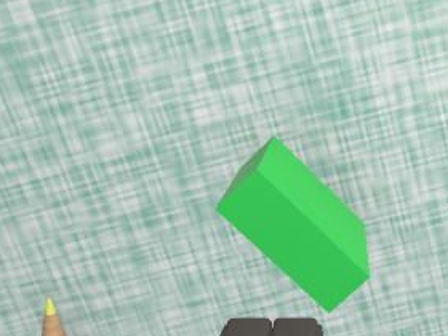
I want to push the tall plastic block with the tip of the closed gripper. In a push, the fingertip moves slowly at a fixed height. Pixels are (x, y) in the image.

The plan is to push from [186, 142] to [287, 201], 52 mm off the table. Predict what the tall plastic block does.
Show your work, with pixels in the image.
In the image, it goes mostly right.
The center of mass is at [299, 217]. Projected to the push's height, it's at [295, 236].
The push's line passes above the center of mass.
Pushing right, above the center of mass, turns it clockwise.
Answer: It slides, and turns clockwise by about 10° (seen from above).
